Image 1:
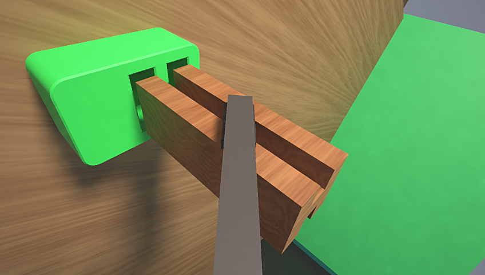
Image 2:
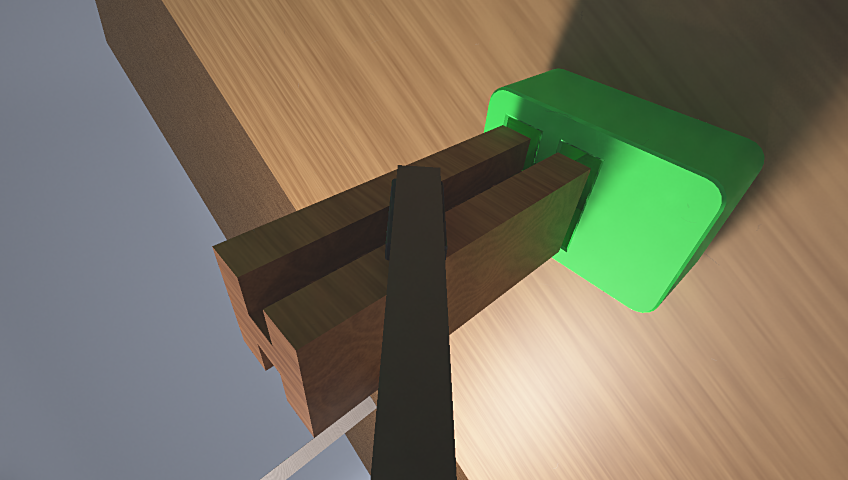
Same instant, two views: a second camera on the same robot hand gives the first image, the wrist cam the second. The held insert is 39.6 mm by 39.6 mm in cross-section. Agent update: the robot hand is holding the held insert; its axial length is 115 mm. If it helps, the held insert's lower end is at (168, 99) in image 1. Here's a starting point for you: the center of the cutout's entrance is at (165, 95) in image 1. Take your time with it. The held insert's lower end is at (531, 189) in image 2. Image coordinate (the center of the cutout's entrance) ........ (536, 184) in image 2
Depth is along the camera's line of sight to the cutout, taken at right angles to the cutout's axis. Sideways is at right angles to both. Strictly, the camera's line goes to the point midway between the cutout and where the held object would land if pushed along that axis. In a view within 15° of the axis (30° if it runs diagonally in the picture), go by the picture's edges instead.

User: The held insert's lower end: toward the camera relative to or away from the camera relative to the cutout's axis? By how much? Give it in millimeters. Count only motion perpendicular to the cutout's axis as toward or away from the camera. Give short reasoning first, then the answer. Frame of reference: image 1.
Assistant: Image 1: leading end at (168, 99), cutout at (165, 95)
Image 2: leading end at (531, 189), cutout at (536, 184)
Let g be the gap along the axis, d the offset away from image 1's camera, and s the offset downward in image 1
s ≈ 1.1 mm
In image 1 it looks 3.4 mm out along the axis: 0.67 g + 0.74 d = 3.4
In image 2 it looks 0.7 mm across the axis (down is positive): -0.97 d + 0.26 s = 0.7
Solving: g = 5.5 mm, d = -0.4 mm
Final answer: 0.4 mm toward

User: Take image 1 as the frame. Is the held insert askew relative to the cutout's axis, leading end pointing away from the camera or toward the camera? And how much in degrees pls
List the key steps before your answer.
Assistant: If it were straight, the held insert would be seen about 43° from end-on
It's seen about 43° from end-on
Its tail end leans 43 - 43 = 0°
Final answer: 0°
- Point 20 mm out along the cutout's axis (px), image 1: (182, 107)
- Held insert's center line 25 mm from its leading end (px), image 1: (191, 116)
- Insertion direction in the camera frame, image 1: [-0.73, -0.50, 0.47]
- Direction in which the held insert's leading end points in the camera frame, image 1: [-0.73, -0.50, 0.47]
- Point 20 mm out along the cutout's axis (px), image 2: (506, 201)
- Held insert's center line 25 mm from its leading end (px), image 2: (491, 212)
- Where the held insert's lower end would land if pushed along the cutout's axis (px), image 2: (539, 184)
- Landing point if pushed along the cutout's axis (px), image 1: (163, 95)
